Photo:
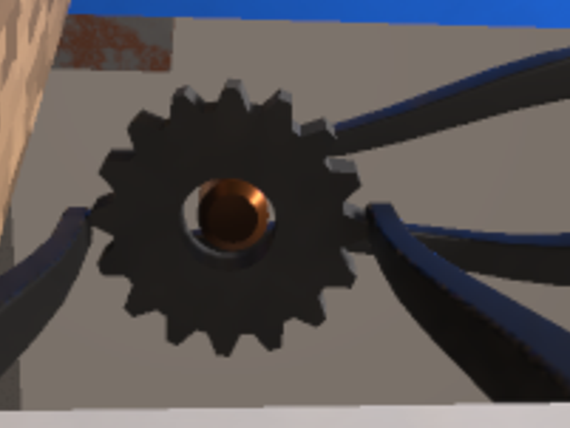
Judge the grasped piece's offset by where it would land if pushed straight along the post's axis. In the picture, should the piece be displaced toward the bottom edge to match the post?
Yes
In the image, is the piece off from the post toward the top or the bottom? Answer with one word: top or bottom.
top
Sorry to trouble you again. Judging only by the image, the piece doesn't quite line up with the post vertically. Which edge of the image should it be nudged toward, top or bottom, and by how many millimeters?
Bottom, 4.7 mm
